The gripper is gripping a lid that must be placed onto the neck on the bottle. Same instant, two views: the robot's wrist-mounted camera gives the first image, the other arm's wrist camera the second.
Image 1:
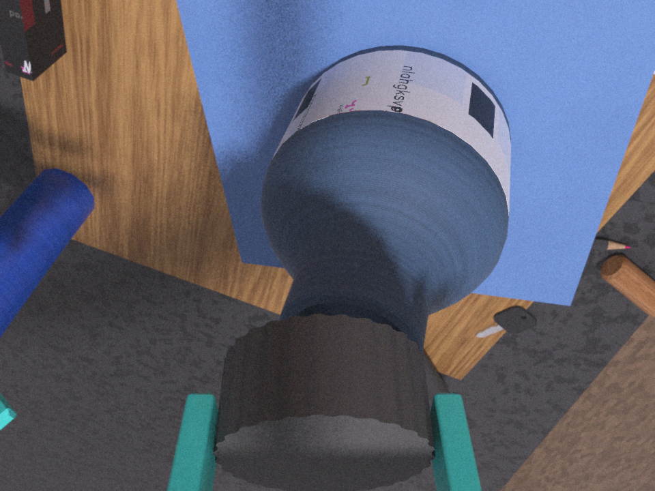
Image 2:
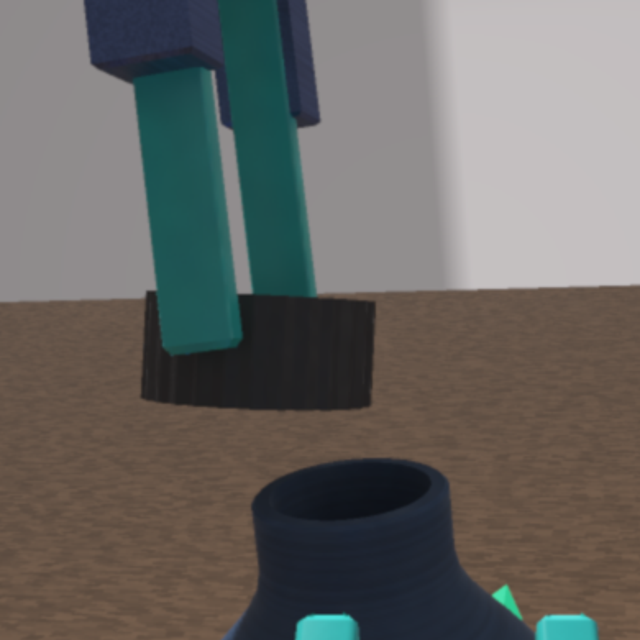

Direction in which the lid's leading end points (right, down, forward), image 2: [-0.05, 1.00, -0.02]
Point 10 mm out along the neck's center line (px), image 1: (341,370)
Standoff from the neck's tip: 21.6 mm
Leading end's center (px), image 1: (324,367)
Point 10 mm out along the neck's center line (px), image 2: (346,446)

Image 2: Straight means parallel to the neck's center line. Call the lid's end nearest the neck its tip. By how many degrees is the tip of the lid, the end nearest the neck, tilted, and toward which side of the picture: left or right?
8.8° to the left

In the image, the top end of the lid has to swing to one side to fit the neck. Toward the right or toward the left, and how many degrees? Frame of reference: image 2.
Toward the left, 8.8°
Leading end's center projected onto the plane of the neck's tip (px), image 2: (268,494)

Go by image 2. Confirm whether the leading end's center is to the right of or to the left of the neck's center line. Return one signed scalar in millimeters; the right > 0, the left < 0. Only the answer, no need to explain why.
-18.2

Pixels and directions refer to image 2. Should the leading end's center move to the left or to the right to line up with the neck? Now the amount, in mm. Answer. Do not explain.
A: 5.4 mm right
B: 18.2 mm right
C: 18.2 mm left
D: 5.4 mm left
B
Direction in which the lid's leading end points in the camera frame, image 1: [0.00, -0.77, 0.63]
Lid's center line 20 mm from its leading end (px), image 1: (324,446)

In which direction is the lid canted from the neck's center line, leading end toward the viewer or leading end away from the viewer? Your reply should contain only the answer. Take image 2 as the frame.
Toward

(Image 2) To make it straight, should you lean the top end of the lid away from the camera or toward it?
toward
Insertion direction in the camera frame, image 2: [0.08, 0.98, 0.20]

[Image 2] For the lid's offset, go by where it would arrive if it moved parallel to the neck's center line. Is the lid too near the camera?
No
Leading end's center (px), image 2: (257,401)
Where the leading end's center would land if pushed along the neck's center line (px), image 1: (342,302)
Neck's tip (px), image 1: (348,342)
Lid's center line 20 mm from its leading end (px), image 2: (261,310)
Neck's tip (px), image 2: (350,489)

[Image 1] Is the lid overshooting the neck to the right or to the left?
left

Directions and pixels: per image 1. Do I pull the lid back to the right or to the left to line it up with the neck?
right
